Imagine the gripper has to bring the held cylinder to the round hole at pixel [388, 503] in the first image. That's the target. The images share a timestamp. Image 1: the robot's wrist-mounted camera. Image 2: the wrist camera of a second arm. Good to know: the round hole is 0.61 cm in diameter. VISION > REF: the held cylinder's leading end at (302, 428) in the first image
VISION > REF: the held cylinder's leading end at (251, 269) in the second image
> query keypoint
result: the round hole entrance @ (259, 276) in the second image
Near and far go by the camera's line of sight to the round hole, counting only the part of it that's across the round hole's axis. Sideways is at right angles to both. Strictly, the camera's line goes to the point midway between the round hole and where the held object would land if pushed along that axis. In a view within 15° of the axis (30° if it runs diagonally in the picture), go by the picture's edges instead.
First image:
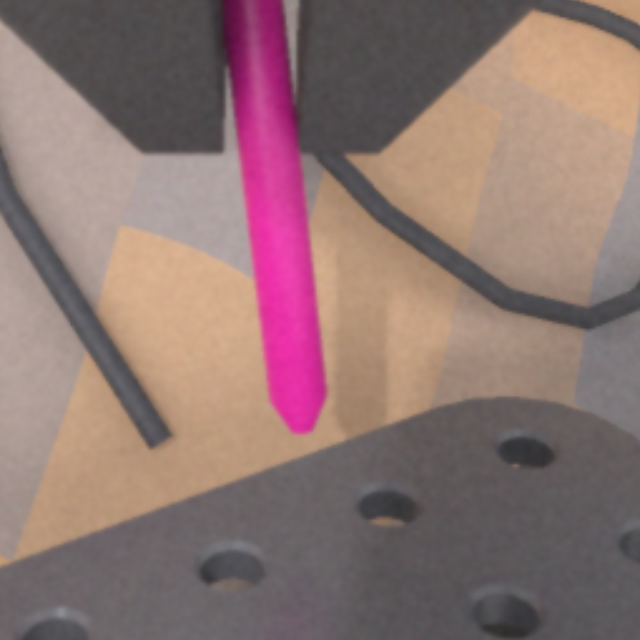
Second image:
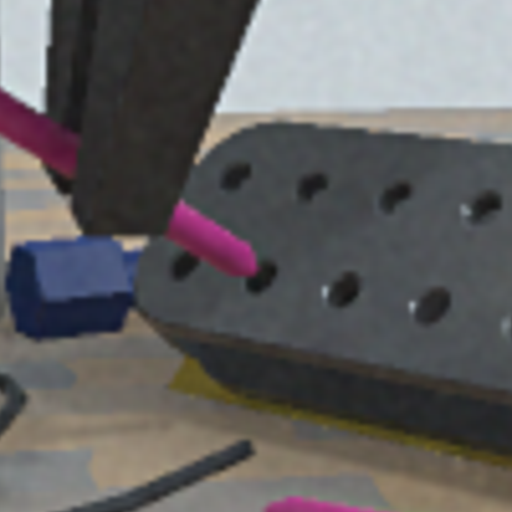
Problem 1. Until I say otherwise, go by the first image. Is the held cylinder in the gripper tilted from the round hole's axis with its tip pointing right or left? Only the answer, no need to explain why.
Right
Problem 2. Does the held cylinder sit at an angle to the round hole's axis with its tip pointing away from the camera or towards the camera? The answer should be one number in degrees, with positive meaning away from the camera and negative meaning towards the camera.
-9
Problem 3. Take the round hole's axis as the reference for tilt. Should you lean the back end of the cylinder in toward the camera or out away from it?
toward
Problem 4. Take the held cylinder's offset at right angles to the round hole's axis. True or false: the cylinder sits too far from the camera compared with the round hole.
False
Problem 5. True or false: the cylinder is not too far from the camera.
True
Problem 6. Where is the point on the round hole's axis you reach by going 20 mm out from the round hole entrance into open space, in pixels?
(396, 333)
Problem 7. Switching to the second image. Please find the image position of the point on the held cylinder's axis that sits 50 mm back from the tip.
(38, 135)
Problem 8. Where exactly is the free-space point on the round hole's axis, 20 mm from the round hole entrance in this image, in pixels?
(192, 206)
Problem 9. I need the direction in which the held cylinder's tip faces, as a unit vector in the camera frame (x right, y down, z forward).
[0.60, 0.33, 0.73]
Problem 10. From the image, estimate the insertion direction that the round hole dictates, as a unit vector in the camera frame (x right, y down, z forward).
[0.53, 0.51, 0.68]
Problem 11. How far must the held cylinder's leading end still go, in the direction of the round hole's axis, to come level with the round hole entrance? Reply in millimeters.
9.6 mm
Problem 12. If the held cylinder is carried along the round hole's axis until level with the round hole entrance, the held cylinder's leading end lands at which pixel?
(283, 302)
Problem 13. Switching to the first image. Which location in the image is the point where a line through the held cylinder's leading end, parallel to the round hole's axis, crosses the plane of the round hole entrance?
(301, 508)
